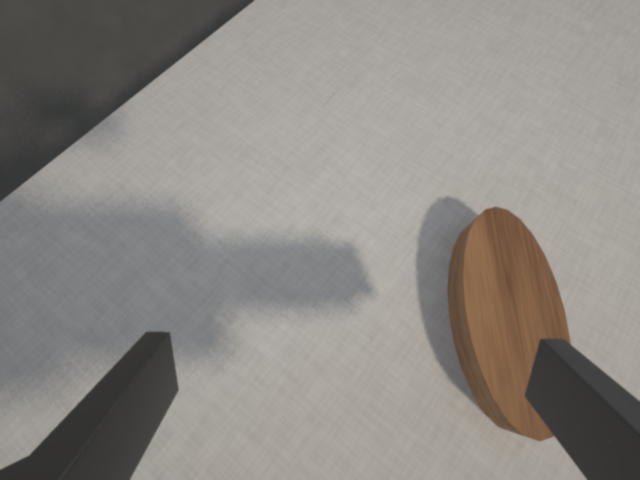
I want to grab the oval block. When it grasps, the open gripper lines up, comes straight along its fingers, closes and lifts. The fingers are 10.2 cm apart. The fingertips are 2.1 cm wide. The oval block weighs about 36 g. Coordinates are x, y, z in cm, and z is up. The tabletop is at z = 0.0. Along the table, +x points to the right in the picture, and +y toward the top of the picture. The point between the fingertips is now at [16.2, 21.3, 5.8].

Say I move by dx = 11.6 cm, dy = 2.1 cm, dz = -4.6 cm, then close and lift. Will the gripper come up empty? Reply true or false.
true
